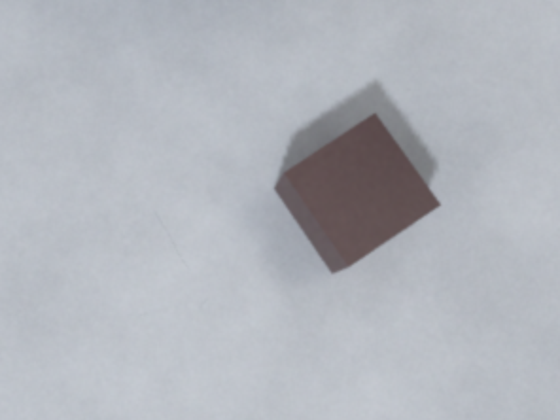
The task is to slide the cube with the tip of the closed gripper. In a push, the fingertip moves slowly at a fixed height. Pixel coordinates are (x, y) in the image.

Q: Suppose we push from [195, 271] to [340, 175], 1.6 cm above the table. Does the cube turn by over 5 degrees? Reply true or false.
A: true
